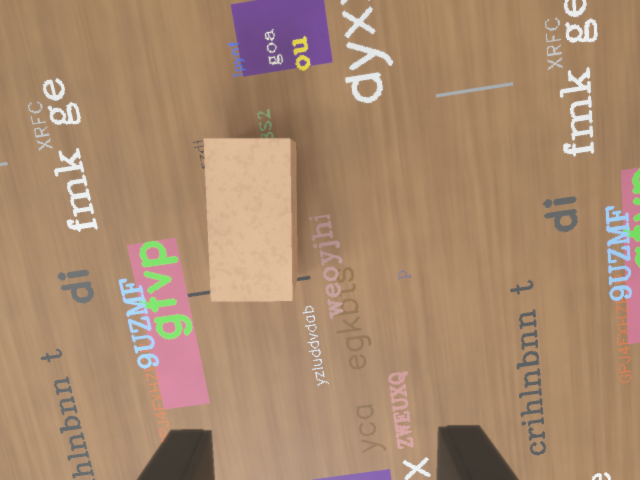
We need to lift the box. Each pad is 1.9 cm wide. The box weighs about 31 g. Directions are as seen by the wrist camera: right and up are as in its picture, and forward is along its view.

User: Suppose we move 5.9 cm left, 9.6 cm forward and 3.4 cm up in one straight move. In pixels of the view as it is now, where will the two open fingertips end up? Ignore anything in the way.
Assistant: [127, 274] and [238, 273]

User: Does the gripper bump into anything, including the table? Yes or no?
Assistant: No
